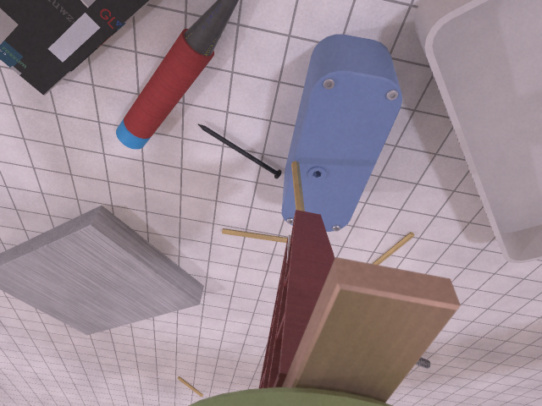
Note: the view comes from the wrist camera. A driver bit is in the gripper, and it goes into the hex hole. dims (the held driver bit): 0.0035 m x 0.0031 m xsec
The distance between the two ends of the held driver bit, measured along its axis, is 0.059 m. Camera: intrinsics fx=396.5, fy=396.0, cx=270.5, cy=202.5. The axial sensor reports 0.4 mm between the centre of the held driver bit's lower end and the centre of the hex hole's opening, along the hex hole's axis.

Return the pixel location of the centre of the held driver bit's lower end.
[295, 163]
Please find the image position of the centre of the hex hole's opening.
[317, 174]
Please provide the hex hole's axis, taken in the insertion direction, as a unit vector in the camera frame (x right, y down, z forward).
[0.08, -0.72, 0.69]
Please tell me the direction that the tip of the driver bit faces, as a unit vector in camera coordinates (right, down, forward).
[-0.04, -0.81, 0.59]
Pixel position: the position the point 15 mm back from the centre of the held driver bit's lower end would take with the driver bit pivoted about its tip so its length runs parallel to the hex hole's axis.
[293, 187]
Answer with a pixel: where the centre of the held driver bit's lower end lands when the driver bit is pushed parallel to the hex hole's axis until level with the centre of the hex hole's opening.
[295, 162]
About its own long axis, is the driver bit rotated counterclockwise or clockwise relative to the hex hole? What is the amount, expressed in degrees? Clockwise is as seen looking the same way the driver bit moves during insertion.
Unclear from this view: somewhere between 33 degrees clockwise and 6 degrees counterclockwise. A closer look or another angle would help.
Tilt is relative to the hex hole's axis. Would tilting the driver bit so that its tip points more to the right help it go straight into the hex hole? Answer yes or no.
yes
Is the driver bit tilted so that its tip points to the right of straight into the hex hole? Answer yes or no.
no
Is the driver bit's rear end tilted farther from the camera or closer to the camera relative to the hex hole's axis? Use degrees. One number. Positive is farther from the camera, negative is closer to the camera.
8
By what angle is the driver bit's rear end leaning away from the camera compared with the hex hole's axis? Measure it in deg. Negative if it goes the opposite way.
8
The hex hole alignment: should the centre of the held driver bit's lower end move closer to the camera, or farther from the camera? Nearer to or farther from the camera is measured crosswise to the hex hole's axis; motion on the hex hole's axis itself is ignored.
farther
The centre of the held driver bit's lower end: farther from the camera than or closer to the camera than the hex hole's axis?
closer
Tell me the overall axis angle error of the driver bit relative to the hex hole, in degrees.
11
